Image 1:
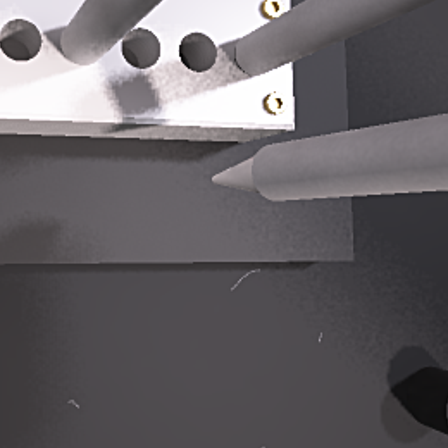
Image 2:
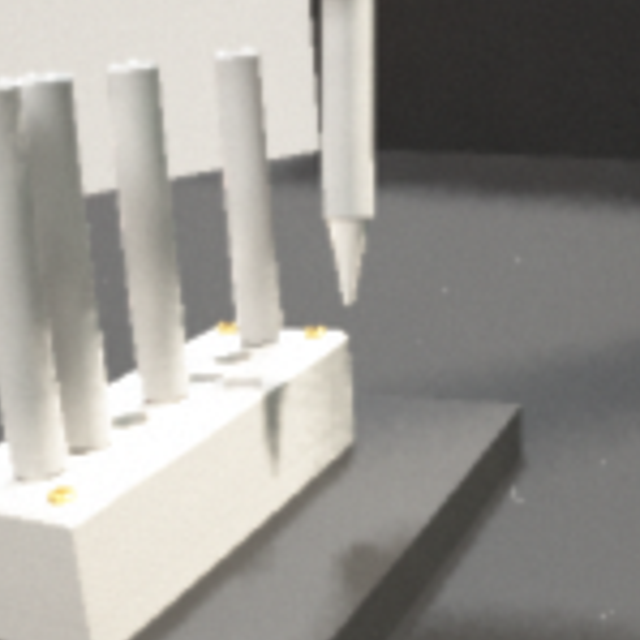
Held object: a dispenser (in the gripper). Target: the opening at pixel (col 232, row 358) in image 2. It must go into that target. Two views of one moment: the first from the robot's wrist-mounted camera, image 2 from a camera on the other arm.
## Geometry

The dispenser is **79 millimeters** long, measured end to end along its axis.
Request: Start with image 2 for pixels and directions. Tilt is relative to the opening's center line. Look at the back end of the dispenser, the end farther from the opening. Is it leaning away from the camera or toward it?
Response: Away
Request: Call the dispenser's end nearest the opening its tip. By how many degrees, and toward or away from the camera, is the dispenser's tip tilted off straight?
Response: 11 degrees, toward the camera.
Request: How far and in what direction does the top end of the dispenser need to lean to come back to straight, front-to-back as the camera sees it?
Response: 11° toward the camera
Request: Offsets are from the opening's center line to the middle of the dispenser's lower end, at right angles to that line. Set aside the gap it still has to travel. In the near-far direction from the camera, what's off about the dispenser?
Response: It's too near the camera.
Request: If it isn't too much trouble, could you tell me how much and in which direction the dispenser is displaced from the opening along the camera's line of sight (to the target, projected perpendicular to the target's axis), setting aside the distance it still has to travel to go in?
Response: 15 mm toward the camera
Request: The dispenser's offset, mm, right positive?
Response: 24 mm
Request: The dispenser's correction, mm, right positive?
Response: -24 mm
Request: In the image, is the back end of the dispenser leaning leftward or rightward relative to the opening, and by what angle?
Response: Rightward, 4°
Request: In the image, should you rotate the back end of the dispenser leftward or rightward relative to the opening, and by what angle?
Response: Leftward, 4°
